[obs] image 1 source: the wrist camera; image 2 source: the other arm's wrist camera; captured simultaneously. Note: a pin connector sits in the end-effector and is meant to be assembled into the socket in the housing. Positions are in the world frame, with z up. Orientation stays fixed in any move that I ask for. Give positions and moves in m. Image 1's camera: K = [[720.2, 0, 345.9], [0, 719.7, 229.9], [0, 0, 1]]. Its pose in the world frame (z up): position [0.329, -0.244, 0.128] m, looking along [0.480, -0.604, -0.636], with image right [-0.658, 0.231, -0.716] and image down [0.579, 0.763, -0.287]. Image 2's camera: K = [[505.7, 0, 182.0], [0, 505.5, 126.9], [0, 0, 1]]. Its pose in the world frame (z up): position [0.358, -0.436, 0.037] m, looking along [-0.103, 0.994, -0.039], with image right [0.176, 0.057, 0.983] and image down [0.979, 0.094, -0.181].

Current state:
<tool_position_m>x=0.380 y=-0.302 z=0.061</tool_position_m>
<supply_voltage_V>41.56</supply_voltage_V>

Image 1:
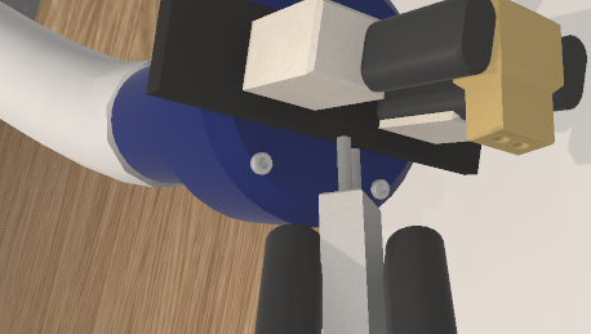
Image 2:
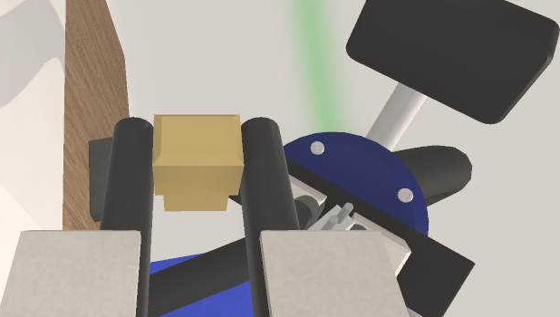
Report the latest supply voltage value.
41.56 V
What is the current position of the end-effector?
x=0.380 y=-0.302 z=0.061
